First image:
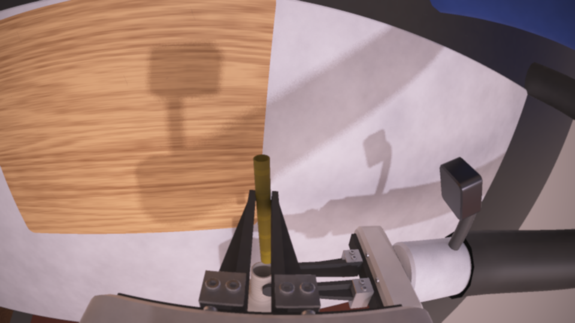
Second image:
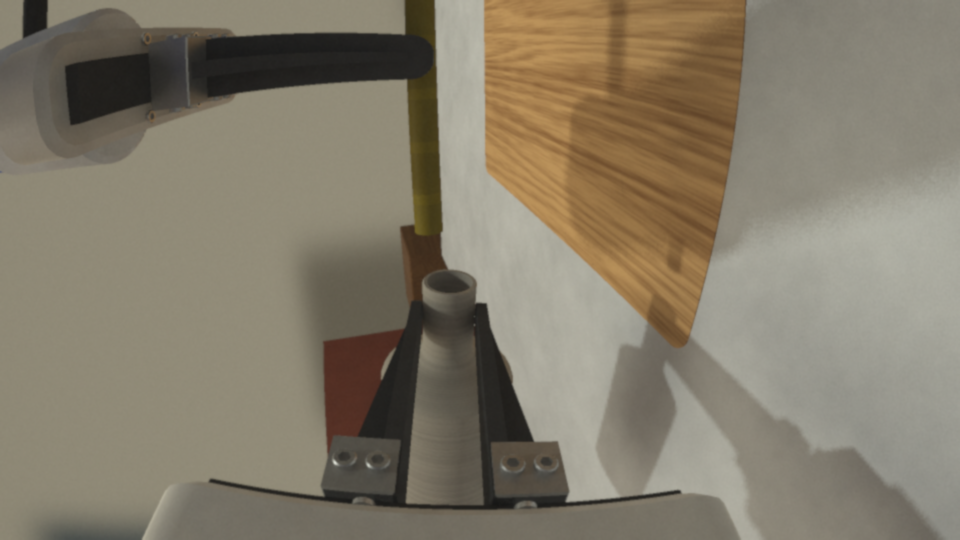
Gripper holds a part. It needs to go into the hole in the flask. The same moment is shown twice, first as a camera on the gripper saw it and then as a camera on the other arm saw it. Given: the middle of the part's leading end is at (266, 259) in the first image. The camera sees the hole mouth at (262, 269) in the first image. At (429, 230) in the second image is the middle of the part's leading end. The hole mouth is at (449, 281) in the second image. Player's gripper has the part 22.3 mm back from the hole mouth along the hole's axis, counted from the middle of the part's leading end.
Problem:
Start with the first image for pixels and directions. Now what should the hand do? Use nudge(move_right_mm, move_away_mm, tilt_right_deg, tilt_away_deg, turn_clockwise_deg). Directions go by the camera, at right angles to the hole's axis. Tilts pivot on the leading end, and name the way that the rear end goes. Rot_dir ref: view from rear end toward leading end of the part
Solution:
nudge(-3.0, 8.2, 4, 4, 0)
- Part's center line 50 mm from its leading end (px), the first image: (264, 213)
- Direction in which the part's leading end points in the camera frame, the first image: [-0.01, 0.87, 0.49]
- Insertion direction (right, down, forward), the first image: [-0.08, 0.90, 0.42]
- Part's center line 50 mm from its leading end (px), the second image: (422, 92)
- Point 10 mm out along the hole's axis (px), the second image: (450, 258)
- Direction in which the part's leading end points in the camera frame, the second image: [0.02, 0.92, 0.40]
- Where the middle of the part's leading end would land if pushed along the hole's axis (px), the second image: (428, 284)
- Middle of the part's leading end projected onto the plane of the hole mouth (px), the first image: (266, 276)
